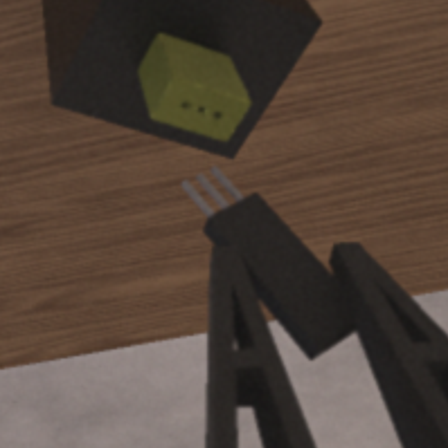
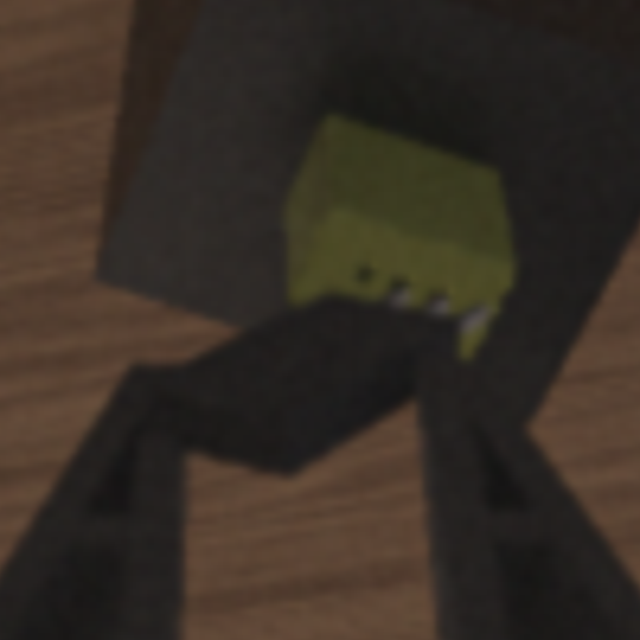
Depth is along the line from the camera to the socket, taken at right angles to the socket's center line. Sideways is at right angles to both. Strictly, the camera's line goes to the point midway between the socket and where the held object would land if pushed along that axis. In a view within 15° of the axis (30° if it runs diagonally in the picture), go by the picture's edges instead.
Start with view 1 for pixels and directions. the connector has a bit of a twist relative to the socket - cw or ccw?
ccw
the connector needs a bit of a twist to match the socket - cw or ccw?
cw
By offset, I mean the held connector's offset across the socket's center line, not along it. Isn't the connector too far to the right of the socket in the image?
No
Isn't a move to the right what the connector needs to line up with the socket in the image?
Yes
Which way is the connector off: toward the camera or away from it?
Away from the camera, 4.6 mm.
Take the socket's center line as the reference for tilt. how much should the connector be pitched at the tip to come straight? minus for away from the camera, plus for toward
-25°
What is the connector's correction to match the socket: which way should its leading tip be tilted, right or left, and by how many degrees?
Right, 21 degrees
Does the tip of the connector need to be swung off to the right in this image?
Yes.
